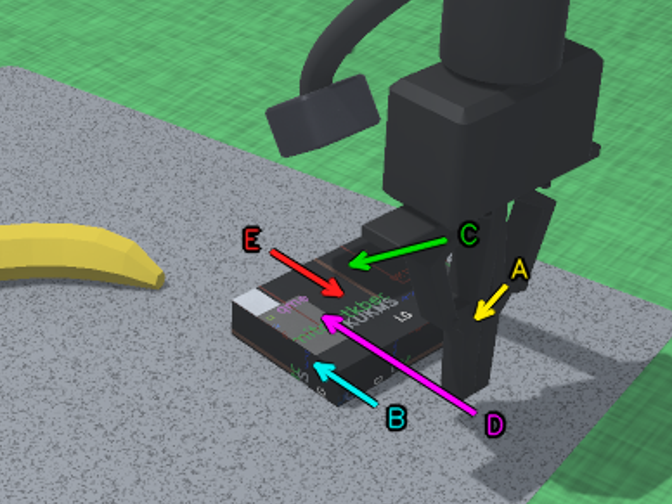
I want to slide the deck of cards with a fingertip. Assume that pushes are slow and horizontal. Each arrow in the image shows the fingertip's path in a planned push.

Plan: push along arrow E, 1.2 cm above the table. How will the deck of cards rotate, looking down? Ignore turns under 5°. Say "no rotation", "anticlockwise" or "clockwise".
no rotation
